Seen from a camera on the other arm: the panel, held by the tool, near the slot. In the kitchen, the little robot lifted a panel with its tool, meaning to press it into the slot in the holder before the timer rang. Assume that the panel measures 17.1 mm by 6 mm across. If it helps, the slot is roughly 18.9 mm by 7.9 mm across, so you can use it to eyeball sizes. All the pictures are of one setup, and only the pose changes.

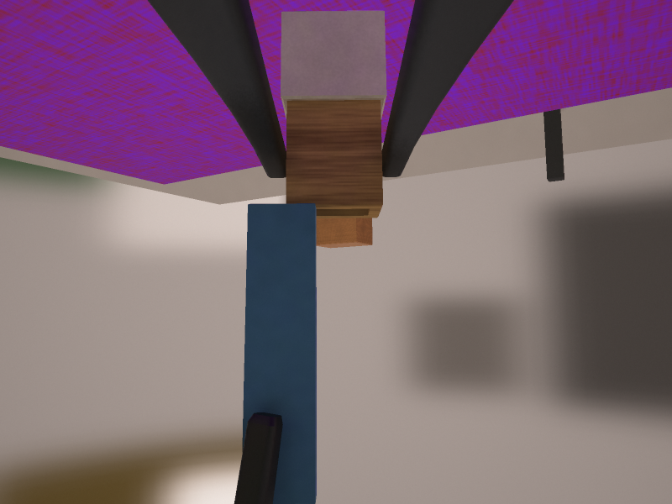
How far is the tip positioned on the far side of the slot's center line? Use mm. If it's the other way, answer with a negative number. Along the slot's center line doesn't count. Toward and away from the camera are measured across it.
-7.0
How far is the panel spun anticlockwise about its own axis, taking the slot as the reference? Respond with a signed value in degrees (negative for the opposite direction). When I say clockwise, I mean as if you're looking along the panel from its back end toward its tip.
0
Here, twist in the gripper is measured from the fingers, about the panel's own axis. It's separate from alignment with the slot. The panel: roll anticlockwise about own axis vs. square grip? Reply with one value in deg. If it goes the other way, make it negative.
-20
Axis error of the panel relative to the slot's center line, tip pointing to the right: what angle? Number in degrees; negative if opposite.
0
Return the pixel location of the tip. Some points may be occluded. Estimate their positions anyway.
(282, 206)
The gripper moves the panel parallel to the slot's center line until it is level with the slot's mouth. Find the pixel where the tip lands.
(282, 205)
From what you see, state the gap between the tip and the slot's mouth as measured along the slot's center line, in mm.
0.2 mm

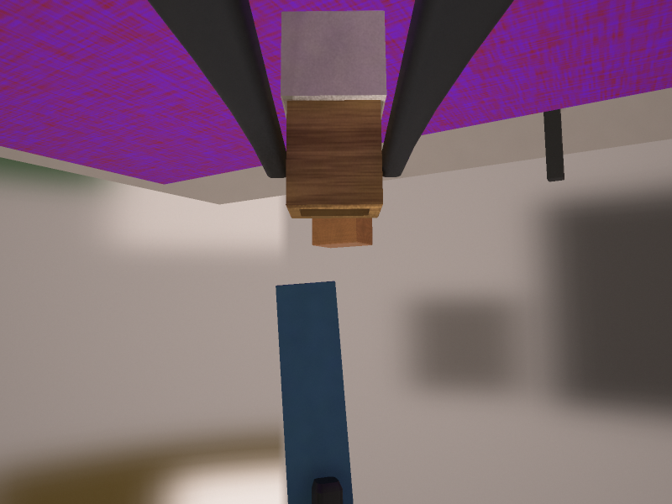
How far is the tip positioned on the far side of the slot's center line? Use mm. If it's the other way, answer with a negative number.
10.7
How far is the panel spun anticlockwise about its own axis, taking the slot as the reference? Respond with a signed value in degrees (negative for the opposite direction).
-2
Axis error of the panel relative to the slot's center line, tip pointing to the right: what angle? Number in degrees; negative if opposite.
-4
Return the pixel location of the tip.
(305, 284)
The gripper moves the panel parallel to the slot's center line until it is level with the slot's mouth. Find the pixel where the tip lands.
(306, 221)
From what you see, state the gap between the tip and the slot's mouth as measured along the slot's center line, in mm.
18.9 mm

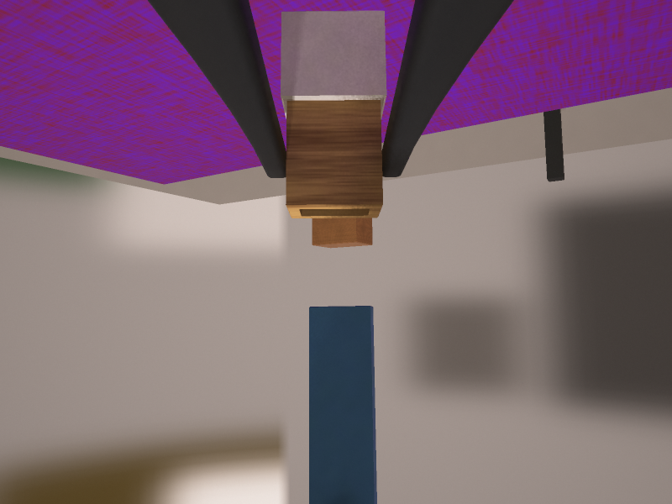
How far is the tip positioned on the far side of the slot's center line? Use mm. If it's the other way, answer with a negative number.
5.5
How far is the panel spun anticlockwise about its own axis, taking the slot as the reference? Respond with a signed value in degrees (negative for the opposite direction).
11
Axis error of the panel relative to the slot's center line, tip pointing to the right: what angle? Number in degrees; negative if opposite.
0
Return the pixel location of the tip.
(341, 306)
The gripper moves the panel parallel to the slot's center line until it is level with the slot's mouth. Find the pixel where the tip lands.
(340, 217)
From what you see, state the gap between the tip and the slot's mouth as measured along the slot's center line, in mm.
25.6 mm

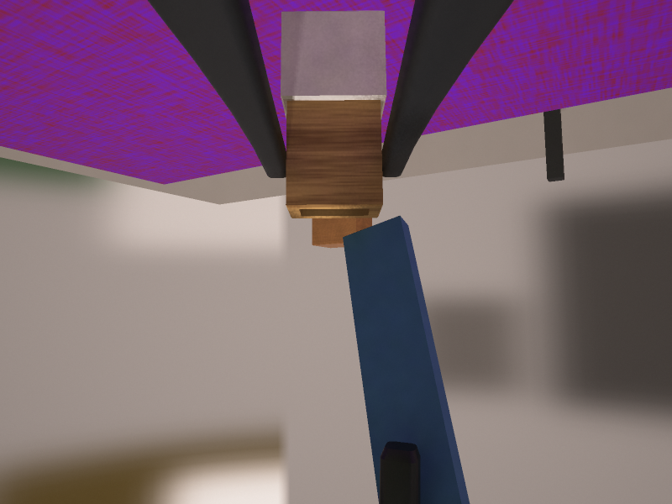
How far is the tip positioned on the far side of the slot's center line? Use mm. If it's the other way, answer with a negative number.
-0.4
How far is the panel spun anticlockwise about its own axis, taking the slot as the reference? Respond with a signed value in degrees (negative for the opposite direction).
28
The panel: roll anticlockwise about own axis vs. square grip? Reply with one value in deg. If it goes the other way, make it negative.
7
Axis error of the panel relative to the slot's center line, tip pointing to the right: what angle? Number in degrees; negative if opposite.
-7
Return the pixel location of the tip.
(375, 230)
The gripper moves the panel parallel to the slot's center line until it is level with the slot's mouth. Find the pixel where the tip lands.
(374, 211)
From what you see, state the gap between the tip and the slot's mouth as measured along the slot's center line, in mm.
5.4 mm

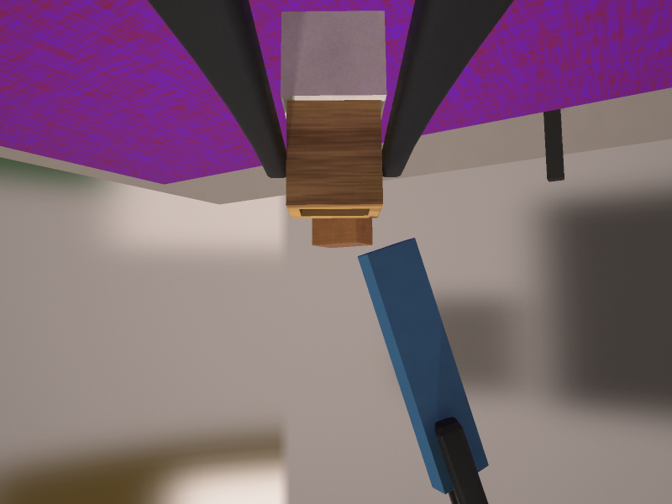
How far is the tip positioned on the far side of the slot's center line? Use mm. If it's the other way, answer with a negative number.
10.1
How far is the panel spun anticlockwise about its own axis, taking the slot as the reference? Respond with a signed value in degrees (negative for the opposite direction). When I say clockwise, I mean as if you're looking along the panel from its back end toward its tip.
-24
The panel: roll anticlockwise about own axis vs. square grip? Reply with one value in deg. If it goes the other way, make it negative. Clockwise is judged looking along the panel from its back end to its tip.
-24
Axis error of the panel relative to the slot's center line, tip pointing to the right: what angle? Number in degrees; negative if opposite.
-17
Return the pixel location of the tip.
(386, 246)
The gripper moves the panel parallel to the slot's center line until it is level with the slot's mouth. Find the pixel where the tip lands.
(385, 219)
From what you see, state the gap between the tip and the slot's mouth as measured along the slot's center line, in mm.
8.2 mm

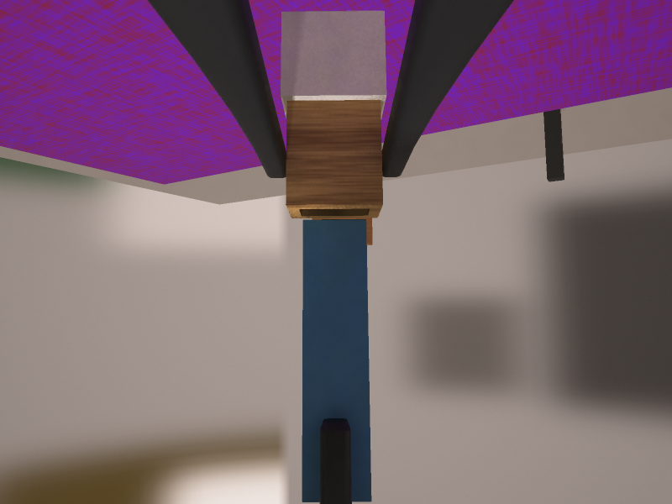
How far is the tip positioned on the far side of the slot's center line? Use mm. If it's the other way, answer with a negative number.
0.0
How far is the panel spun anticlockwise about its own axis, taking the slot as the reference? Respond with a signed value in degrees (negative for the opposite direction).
0
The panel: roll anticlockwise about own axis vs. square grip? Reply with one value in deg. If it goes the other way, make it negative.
0
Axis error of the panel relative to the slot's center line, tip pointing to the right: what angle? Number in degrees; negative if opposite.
0
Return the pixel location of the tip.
(334, 221)
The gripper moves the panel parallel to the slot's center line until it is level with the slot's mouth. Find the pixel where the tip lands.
(334, 212)
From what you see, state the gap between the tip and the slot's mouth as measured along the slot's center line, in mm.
2.6 mm

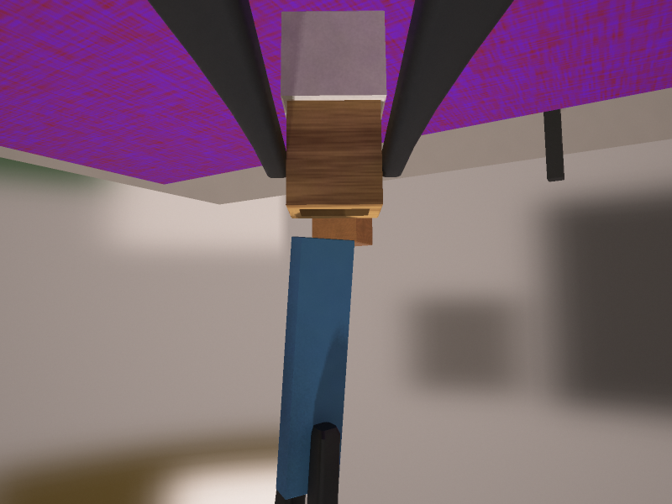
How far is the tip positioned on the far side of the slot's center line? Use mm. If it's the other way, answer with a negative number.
3.3
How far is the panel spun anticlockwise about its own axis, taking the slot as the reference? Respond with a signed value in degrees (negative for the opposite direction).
-33
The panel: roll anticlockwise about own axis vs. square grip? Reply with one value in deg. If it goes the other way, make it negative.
9
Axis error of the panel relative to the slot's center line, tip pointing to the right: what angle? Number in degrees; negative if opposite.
4
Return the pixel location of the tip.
(323, 238)
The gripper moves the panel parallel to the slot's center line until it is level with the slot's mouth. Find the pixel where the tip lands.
(323, 215)
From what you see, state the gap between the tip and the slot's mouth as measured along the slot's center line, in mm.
6.6 mm

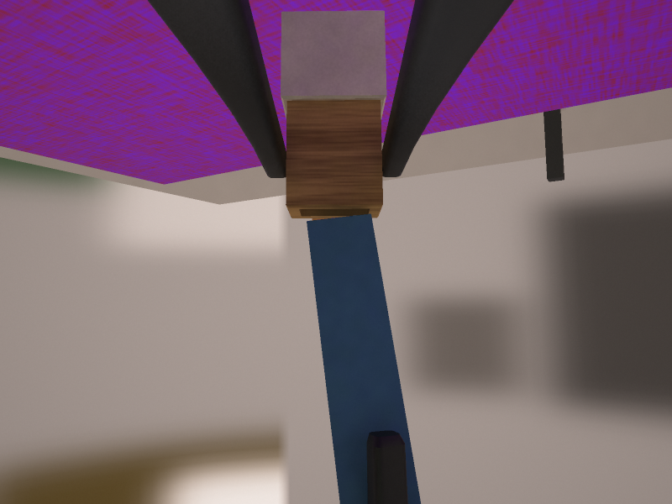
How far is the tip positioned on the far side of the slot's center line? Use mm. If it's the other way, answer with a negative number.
-3.3
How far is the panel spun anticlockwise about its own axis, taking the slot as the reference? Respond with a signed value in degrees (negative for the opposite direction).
-1
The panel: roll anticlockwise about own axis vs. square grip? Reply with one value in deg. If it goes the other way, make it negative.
17
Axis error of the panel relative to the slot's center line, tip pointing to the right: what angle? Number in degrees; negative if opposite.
-7
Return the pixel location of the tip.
(338, 221)
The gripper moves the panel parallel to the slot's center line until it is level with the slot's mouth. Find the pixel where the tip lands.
(338, 209)
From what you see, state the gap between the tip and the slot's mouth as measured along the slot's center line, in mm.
3.3 mm
